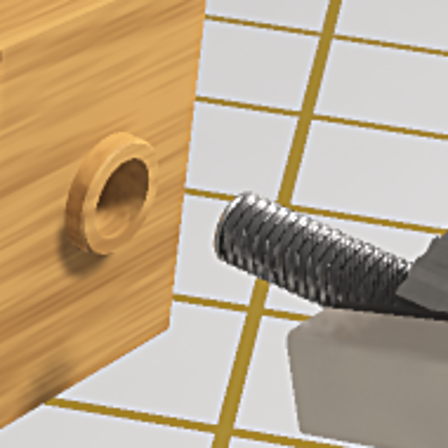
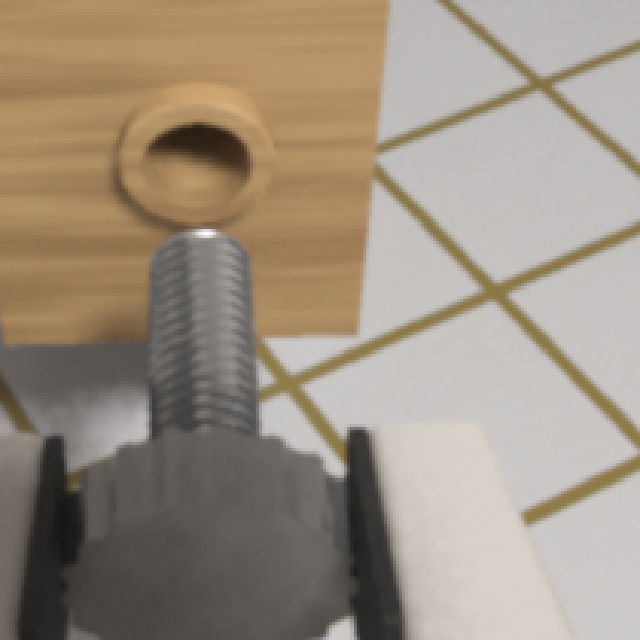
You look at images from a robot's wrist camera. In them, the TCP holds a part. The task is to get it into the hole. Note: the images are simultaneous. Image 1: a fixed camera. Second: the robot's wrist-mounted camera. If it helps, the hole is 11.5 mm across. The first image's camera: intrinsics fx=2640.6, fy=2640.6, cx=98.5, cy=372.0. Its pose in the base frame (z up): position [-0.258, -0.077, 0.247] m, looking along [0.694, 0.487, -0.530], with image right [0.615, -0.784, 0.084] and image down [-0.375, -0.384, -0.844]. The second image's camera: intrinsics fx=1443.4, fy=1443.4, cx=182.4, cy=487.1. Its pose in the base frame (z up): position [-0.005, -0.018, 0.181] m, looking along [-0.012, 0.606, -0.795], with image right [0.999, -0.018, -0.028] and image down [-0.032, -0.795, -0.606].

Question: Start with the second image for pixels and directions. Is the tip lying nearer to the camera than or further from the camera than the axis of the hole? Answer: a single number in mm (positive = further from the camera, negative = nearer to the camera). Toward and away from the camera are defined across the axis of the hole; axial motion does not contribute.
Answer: -3.3
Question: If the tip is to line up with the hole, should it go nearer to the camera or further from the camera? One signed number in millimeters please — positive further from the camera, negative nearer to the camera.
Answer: 3.3
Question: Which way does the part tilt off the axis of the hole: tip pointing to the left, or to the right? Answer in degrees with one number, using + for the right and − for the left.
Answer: 0
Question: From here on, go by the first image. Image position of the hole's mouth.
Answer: x=122, y=199
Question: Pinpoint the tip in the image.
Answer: x=234, y=225
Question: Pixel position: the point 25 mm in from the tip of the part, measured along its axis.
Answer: x=397, y=298
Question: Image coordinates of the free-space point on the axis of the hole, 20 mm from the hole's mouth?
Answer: x=244, y=254
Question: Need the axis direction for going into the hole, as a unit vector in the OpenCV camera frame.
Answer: [-0.78, -0.39, 0.49]
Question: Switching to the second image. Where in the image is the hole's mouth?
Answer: x=196, y=166
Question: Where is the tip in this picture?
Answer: x=199, y=264
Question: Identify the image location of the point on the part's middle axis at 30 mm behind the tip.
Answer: x=207, y=521
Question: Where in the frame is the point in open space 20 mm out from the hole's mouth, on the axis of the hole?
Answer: x=200, y=304
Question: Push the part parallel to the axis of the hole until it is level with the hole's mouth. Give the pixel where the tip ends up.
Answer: x=196, y=141
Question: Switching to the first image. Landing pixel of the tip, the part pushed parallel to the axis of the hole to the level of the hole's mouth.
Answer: x=124, y=176
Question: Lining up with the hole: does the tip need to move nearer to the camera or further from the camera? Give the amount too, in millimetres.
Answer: Further, 1.8 mm
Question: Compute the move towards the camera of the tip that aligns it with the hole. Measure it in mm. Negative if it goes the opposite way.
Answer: -1.8
